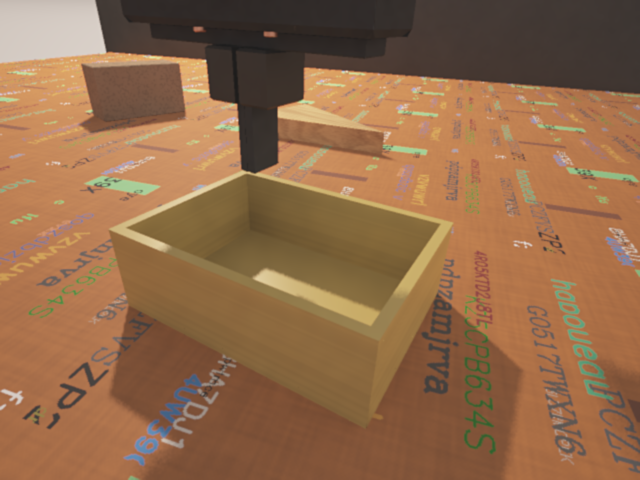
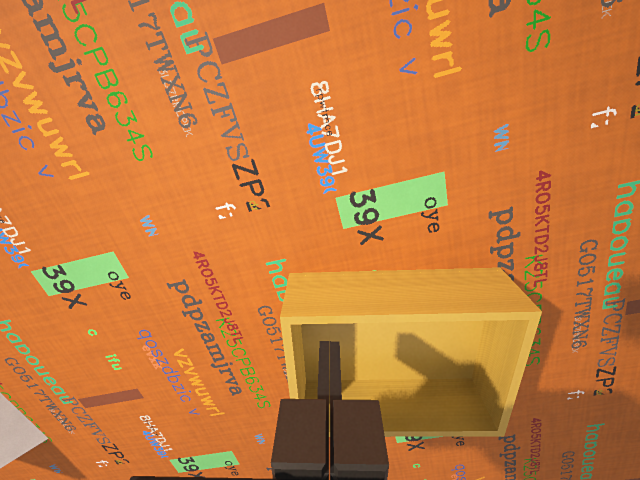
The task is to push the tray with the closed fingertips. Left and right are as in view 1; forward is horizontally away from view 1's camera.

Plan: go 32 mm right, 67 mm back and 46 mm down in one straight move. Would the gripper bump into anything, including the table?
Yes.
